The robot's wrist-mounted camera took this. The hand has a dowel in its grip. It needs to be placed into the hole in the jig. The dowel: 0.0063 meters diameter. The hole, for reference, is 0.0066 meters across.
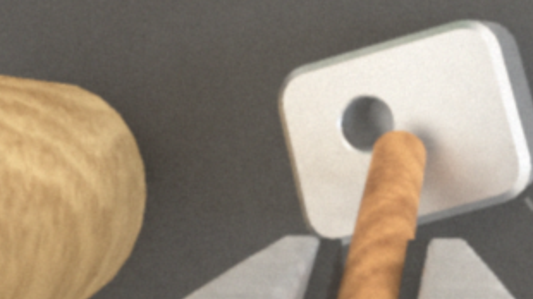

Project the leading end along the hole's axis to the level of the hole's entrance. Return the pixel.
(407,151)

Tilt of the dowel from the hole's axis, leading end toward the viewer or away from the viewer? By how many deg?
1° away

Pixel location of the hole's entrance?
(365,124)

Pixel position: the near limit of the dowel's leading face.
(424,146)

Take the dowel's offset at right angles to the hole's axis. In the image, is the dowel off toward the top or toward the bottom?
Bottom

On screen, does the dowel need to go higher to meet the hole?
Yes

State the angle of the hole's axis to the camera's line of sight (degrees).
17

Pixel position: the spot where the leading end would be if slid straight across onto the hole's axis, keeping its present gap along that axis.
(356,126)

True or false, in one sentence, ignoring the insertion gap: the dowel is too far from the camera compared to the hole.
False, it is not too far from the camera.

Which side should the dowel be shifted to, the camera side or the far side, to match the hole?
The far side, 4 mm.

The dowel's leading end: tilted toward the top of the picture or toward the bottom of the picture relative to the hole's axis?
up

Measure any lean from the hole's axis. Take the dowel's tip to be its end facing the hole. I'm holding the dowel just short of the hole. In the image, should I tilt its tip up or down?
Down

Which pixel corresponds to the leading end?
(399,154)

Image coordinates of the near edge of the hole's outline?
(390,116)

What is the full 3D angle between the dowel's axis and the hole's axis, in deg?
25
